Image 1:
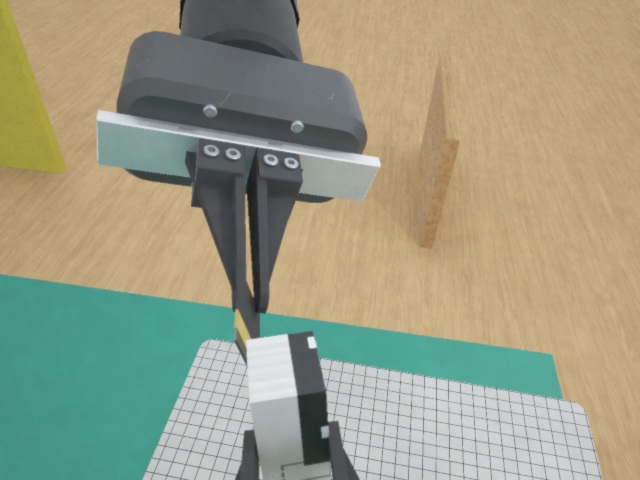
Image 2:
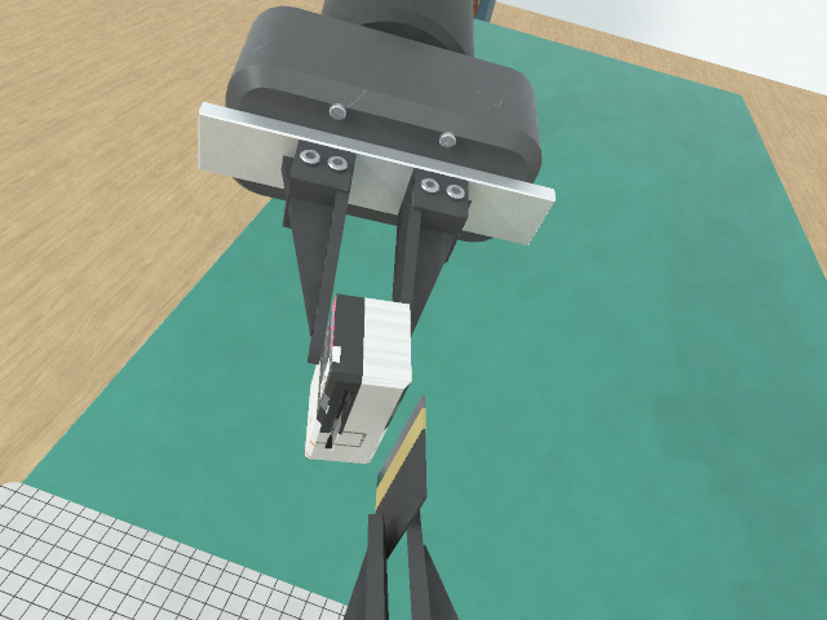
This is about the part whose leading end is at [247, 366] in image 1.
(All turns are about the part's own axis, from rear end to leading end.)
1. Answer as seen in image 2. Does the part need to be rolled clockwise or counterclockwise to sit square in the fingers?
counterclockwise
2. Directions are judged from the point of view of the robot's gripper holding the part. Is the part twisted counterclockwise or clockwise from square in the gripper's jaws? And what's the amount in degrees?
25° clockwise
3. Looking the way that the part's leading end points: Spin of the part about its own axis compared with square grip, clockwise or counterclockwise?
clockwise
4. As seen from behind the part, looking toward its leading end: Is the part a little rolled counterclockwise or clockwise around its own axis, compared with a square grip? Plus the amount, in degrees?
25° clockwise
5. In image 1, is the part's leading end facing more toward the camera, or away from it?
toward
